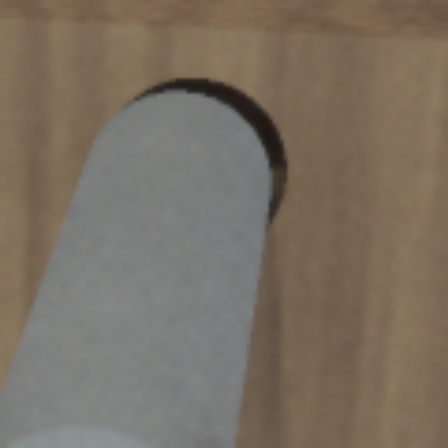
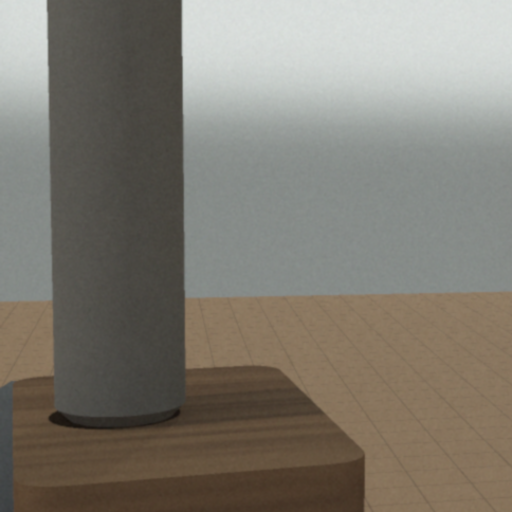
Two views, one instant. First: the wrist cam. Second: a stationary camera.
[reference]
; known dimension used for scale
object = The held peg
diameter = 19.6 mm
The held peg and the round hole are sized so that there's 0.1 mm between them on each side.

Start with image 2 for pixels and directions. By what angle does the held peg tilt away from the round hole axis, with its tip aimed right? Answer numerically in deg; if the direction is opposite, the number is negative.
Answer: 0
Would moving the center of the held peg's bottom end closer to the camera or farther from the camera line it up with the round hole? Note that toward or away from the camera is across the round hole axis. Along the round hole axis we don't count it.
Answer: farther
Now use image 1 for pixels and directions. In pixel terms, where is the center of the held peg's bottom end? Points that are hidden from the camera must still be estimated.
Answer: (178, 179)
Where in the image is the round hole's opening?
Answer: (192, 172)
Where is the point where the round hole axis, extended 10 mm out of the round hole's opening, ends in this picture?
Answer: (185, 200)
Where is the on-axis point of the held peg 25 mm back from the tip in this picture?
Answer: (159, 255)
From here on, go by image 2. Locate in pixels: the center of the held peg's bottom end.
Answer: (121, 415)
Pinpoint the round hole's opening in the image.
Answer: (115, 414)
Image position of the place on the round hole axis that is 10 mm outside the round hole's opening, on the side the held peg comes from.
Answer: (114, 351)
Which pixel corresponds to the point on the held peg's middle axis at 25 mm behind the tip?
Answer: (119, 256)
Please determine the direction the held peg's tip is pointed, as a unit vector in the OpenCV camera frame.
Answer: [-0.02, 0.99, 0.10]
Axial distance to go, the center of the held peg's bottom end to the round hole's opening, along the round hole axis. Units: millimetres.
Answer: 0 mm
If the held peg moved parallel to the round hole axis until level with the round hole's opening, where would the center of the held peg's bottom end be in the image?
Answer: (121, 416)
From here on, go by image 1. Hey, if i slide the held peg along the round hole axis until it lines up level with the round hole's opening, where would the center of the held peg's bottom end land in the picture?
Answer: (178, 179)
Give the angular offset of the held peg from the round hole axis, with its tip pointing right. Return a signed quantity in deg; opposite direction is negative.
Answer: 0
